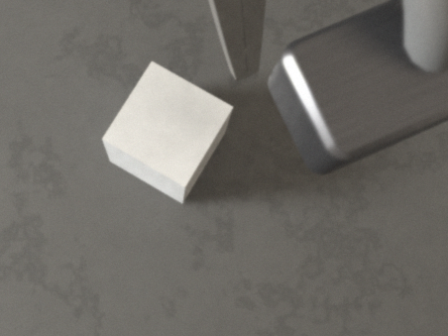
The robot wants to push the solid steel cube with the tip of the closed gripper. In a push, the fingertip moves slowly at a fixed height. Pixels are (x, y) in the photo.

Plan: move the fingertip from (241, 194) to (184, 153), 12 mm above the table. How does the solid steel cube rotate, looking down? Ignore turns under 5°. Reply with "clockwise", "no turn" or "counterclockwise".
no turn
